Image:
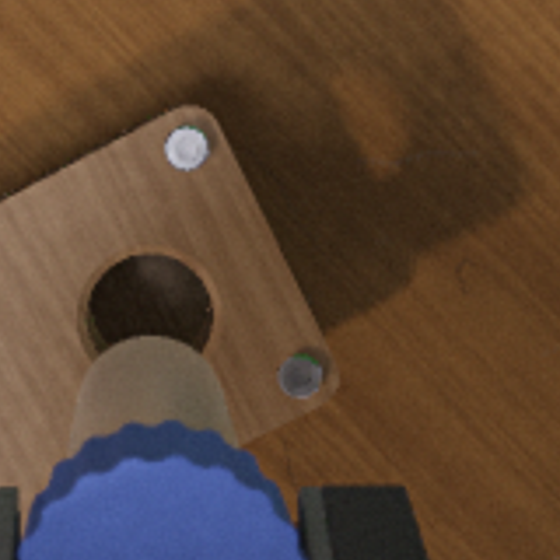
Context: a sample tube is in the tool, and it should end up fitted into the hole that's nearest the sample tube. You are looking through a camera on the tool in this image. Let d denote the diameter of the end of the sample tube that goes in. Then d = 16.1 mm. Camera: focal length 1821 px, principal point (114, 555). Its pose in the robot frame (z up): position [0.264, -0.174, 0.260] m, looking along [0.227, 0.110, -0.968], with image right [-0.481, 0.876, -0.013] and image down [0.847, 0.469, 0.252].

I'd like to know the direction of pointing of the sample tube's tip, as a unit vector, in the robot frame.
[0.02, 0.00, -1.00]
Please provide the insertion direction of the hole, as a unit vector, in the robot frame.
[0.00, 0.00, -1.00]
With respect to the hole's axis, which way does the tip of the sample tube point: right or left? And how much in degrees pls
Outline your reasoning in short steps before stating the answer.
Tip at (150, 408)
50 mm back along its center line: (155, 503)
If it were straight, that would be at (153, 512)
The difference has a component of 2.0 px right
At about 12.04 px/mm, that's 2.0 / 12.04 = 0.2 mm
Its tail end leans asin(0.2 / 50) = 0° that way
=> 0°
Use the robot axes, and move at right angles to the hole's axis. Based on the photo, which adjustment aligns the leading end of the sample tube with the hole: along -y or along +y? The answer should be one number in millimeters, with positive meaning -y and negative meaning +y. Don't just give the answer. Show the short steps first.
Move right ≈ 0.3 mm, along [-0.48, 0.88, 0.00]
Move toward the bottom of the picture ≈ -1.4 mm, along [0.88, 0.48, 0.00]
y: 0.3 × 0.88 + -1.4 × 0.48 = -0.4 mm
=> 0.4
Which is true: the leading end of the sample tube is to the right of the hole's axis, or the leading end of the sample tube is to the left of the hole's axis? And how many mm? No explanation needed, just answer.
Left, 0.3 mm
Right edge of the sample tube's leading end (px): (216, 408)
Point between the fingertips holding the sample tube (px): (158, 543)
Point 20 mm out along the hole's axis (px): (150, 336)
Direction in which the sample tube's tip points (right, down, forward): [0.01, -0.24, 0.97]
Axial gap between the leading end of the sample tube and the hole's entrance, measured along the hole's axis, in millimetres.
Hard to tell when looking along the axis: probably 60 to 87 mm. A side view would help.
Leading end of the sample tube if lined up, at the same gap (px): (153, 395)
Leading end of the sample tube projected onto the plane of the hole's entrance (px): (147, 327)
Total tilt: 1°
